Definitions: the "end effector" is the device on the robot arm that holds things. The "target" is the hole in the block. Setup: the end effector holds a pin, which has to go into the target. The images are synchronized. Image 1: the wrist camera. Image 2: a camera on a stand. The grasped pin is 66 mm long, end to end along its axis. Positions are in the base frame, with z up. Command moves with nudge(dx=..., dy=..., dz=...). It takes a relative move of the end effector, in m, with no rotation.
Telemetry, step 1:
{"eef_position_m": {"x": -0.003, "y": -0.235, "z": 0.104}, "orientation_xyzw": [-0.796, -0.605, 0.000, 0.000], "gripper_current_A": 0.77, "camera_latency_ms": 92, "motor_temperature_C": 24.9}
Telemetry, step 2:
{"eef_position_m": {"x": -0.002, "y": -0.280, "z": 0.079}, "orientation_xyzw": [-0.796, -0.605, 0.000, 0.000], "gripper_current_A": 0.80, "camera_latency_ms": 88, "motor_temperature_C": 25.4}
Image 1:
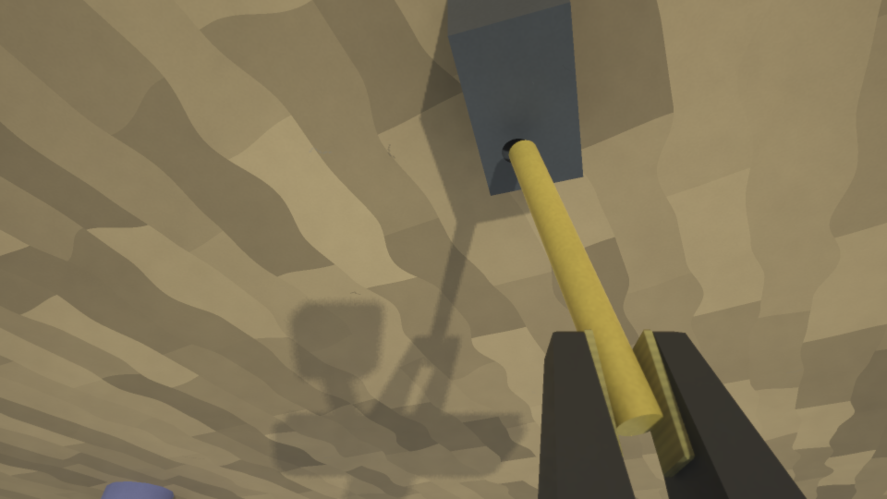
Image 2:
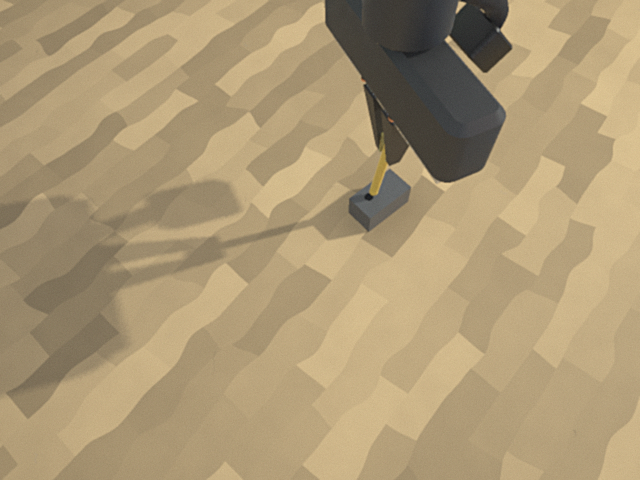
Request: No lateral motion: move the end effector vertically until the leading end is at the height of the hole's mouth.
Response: nudge(dx=0.000, dy=0.000, dz=-0.006)

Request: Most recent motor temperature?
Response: 25.4 C

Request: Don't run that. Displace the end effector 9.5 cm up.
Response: nudge(dx=0.000, dy=0.000, dz=0.095)
